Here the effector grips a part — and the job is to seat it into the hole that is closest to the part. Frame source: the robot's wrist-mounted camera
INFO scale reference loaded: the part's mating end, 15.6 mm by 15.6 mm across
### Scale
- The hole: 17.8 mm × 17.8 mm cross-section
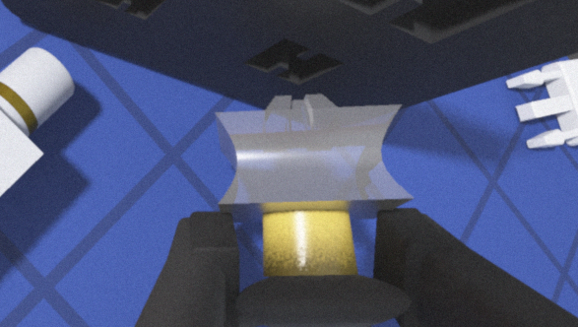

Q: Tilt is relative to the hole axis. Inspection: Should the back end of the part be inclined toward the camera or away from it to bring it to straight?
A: The back end should be inclined 5° toward the camera.
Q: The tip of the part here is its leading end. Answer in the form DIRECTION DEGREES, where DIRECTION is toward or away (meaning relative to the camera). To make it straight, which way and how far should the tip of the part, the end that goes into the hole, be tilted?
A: away 5
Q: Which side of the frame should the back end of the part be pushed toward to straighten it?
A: Left
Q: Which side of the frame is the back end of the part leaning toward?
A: Right
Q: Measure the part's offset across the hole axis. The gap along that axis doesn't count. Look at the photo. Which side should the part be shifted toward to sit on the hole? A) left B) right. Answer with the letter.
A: A
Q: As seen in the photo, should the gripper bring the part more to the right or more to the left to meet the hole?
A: It should bring it more to the left.
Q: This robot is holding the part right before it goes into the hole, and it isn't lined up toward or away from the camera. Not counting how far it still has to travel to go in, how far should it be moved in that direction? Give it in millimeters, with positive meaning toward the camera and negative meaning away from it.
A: -5.3 mm
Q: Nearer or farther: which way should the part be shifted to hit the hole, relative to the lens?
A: Farther
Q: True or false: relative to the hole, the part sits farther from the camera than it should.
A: False
